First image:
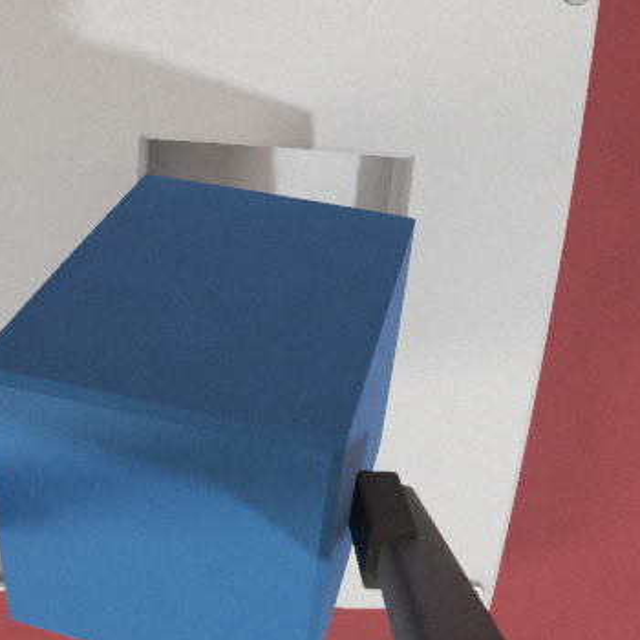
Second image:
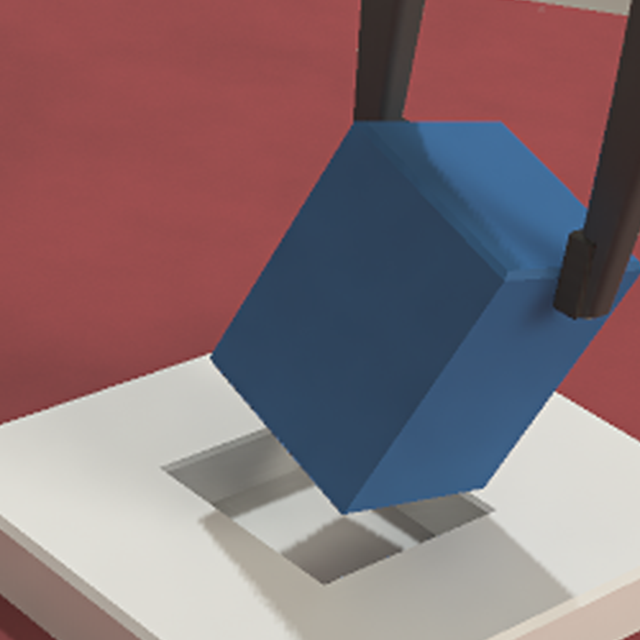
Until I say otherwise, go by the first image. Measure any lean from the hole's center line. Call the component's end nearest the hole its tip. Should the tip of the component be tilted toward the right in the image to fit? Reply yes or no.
no
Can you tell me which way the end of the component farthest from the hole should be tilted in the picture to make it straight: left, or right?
Right
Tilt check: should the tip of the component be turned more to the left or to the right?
left
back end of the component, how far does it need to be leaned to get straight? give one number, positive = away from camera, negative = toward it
-8°
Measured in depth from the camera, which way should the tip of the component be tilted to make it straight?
Away from the camera
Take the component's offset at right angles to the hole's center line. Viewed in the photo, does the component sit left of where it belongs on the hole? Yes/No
Yes
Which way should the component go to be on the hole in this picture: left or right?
right
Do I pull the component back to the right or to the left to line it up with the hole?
right
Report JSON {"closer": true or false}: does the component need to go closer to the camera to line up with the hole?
{"closer": true}
